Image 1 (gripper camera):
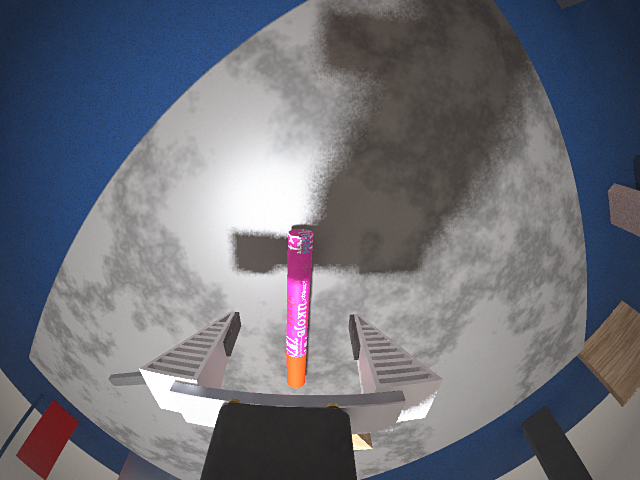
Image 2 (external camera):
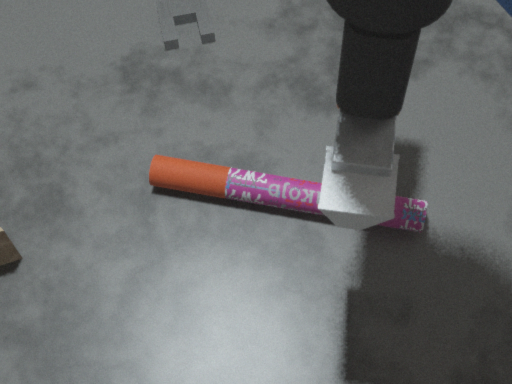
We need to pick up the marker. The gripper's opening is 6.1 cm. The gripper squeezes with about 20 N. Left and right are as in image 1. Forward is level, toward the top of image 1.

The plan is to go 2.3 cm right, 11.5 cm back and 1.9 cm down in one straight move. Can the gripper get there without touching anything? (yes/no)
yes
